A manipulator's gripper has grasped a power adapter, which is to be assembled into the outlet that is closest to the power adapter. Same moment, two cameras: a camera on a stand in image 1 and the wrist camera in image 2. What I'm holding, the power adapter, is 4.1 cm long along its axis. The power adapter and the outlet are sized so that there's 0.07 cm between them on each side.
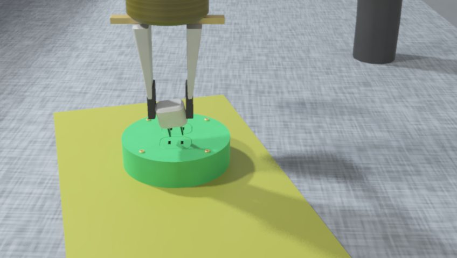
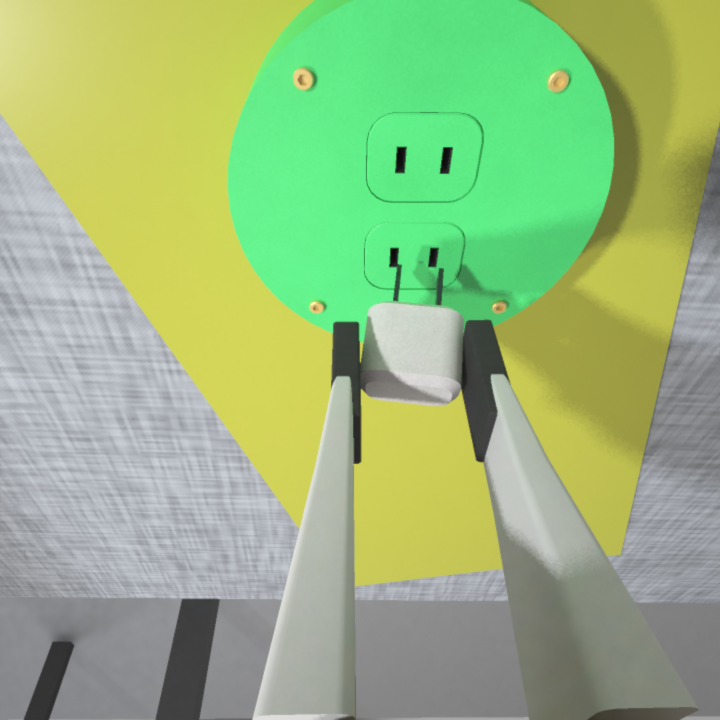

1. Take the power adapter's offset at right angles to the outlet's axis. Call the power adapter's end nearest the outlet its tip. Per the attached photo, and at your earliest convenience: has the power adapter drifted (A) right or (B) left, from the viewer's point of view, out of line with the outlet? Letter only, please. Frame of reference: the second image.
A
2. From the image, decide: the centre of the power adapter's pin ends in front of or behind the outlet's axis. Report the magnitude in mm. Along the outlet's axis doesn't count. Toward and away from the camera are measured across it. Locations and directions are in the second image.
0.6 mm in front
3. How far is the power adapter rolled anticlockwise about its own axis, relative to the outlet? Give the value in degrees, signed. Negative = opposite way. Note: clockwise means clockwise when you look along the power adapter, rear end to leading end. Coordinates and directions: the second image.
1
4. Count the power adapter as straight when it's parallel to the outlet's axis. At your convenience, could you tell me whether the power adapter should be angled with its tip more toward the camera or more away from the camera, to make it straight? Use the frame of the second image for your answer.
Away
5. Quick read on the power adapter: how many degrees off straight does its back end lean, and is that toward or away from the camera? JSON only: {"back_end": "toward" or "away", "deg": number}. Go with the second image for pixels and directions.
{"back_end": "away", "deg": 16}
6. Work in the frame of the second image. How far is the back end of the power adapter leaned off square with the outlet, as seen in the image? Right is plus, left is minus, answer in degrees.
-12°
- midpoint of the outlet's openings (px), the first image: (175, 142)
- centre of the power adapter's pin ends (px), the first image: (176, 134)
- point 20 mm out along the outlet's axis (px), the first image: (175, 124)
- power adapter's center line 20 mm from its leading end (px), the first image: (173, 120)
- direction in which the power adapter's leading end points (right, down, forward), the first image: [0.11, 0.70, 0.70]
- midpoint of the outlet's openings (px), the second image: (413, 257)
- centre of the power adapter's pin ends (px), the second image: (419, 271)
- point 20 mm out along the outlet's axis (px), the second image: (419, 296)
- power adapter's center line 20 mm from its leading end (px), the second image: (414, 327)
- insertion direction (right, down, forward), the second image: [-0.02, -0.71, 0.71]
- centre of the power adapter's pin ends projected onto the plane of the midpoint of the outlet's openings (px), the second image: (417, 255)
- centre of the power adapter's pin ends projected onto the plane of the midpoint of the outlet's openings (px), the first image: (176, 142)
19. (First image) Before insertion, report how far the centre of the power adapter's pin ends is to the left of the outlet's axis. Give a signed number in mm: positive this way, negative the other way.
-1.0
